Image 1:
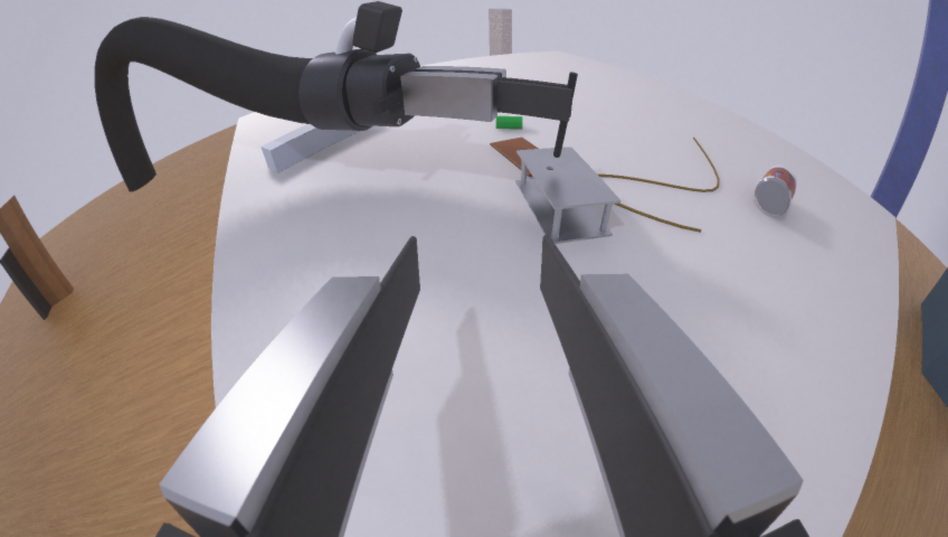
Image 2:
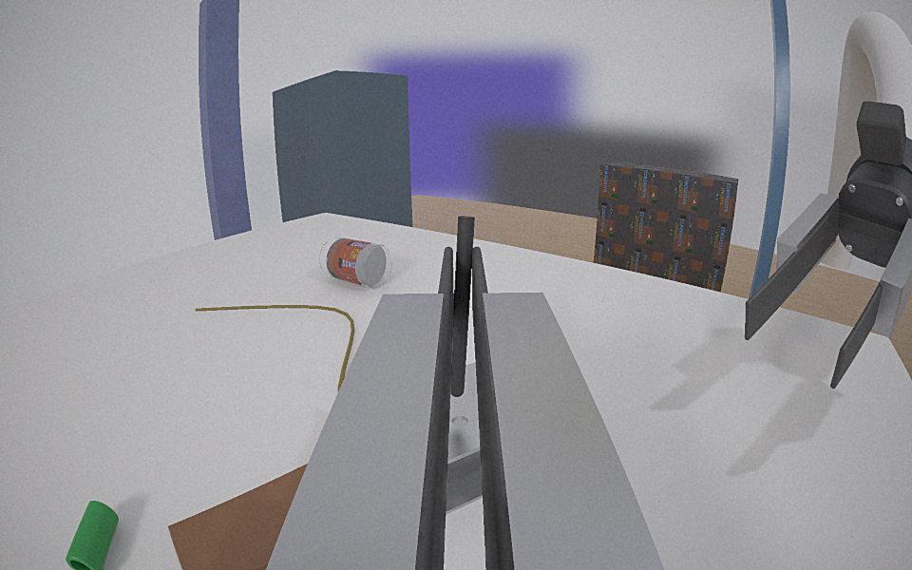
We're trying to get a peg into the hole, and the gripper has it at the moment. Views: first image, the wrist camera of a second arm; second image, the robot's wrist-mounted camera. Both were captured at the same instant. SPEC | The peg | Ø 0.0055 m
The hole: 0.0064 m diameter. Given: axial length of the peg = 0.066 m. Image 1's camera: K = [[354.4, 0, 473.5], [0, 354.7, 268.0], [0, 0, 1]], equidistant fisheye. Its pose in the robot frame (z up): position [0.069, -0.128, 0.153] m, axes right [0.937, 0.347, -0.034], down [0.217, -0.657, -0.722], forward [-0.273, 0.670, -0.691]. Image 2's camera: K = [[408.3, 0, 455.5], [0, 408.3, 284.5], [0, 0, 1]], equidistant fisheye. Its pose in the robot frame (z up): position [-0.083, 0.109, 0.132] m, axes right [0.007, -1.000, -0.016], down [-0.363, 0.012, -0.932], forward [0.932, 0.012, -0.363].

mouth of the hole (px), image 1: (550, 168)
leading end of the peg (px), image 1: (556, 157)
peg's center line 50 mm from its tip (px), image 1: (569, 95)
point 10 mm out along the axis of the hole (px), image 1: (551, 156)
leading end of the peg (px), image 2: (456, 396)
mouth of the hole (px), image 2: (460, 421)
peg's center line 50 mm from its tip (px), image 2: (463, 264)
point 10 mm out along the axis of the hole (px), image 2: (459, 400)
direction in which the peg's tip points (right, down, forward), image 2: [-0.05, 0.97, 0.26]
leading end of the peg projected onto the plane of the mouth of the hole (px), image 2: (456, 415)
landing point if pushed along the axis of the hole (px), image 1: (555, 168)
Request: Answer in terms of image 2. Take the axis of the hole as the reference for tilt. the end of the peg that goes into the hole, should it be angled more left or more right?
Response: right
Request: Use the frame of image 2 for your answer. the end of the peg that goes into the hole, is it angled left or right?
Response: left
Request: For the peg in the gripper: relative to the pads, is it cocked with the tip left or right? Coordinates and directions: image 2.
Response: left
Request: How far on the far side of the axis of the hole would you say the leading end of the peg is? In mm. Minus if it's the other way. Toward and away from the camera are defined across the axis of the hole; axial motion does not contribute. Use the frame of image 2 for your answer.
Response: 4
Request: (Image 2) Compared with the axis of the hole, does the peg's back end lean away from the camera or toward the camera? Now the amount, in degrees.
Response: away, 6 deg
